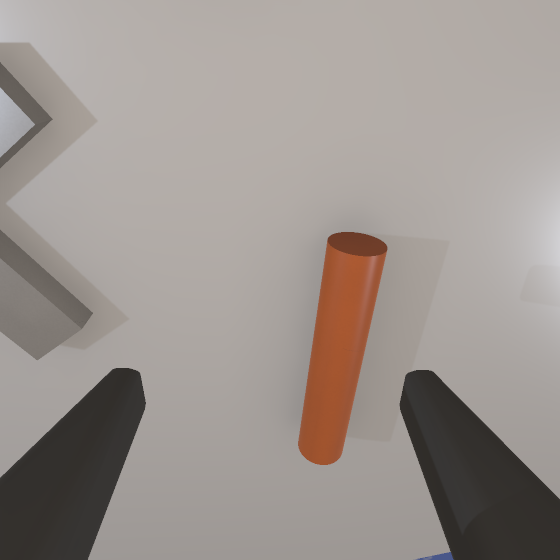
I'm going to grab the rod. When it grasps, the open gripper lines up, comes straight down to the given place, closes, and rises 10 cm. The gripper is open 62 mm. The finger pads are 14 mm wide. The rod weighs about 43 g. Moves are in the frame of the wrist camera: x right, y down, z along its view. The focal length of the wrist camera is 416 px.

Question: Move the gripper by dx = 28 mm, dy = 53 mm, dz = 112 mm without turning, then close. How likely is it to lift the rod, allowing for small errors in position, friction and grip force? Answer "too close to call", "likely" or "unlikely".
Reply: likely
